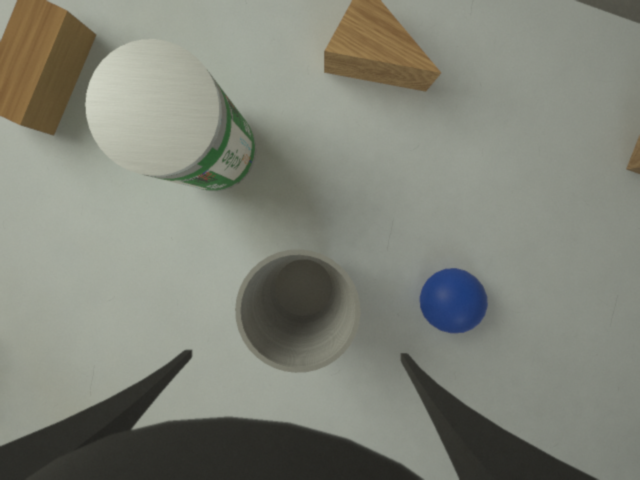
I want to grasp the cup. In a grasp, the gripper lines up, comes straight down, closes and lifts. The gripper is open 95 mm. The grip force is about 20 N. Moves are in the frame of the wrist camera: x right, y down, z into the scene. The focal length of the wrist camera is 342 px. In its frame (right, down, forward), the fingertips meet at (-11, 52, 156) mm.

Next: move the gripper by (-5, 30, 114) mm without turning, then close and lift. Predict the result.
It slips out as the fingers close.
